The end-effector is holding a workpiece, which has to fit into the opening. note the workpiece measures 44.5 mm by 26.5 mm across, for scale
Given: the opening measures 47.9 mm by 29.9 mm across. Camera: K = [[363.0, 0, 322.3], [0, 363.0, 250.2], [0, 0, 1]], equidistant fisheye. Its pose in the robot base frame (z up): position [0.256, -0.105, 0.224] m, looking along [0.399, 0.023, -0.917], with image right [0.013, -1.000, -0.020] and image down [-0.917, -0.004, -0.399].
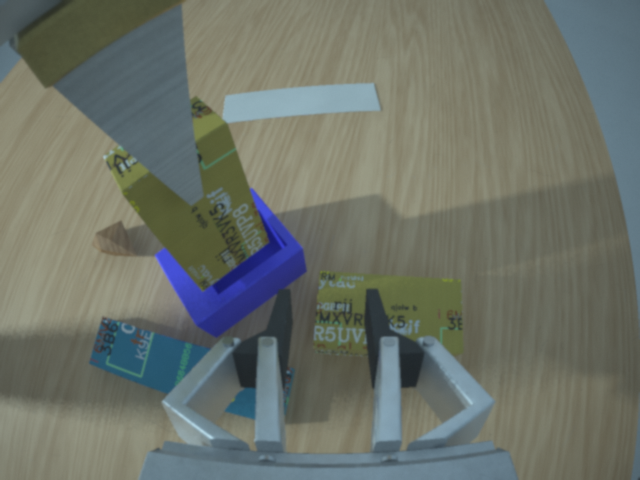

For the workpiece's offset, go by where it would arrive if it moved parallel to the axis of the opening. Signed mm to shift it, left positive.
-6.1 mm

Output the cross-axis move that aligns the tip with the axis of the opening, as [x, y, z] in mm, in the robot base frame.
[4.3, -6.1, 0.0]

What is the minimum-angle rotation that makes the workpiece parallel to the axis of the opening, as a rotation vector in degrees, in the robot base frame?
[2, -6, 0]

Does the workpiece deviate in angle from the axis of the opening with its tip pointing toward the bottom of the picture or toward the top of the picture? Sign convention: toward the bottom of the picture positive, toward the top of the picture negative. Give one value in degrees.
6

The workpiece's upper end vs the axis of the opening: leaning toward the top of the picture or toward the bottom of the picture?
Up

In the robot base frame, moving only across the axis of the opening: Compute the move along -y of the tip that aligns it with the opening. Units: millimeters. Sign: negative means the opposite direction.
6.1

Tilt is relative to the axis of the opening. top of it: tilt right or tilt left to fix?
right

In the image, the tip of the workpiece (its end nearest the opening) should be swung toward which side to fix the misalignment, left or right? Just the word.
left

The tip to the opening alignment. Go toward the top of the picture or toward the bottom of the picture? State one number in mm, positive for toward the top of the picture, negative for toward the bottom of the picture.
4.2

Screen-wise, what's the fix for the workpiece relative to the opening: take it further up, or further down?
Take it further up on the screen.

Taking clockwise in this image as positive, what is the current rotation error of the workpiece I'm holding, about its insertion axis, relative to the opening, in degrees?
-2°

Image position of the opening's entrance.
(238, 250)

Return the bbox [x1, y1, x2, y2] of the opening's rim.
[192, 209, 287, 294]

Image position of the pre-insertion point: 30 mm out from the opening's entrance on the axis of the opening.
(225, 226)

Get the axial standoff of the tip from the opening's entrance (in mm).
8.9 mm

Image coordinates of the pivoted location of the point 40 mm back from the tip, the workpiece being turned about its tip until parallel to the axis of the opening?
(200, 215)

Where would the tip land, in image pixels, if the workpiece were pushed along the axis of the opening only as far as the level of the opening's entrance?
(227, 257)
